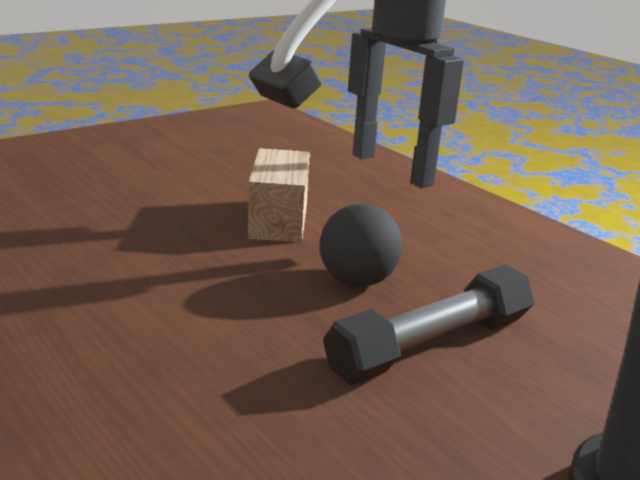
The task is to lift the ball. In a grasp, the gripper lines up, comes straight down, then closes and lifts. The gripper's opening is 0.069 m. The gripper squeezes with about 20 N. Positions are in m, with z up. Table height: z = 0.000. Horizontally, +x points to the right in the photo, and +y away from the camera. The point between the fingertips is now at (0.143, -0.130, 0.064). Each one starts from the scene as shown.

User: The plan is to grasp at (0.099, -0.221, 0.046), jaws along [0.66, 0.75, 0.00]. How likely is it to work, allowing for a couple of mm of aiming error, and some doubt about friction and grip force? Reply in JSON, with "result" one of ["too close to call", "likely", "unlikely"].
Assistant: {"result": "too close to call"}

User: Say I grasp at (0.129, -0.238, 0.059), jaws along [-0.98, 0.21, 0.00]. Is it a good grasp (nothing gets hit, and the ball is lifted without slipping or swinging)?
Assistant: No

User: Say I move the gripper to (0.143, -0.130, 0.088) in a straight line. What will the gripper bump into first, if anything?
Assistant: Nothing

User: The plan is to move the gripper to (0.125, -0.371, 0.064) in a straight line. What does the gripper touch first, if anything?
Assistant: The ball

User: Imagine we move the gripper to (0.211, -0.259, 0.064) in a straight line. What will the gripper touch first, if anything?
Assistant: Nothing
